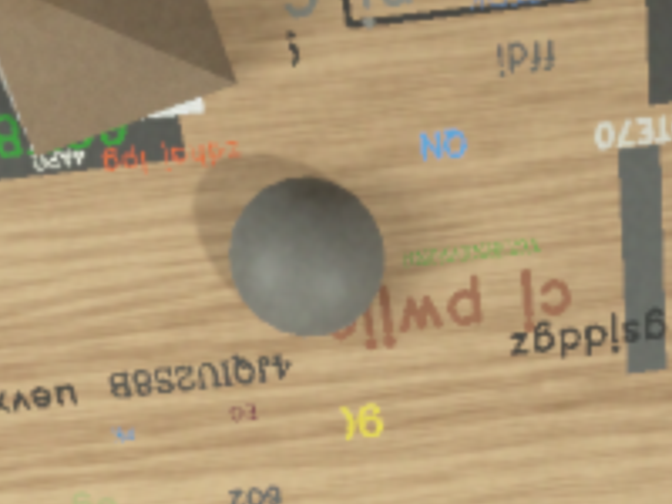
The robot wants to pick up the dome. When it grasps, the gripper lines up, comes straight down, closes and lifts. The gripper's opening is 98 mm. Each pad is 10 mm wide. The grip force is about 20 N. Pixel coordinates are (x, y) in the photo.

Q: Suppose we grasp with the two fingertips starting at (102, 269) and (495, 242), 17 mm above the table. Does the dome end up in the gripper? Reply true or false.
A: false
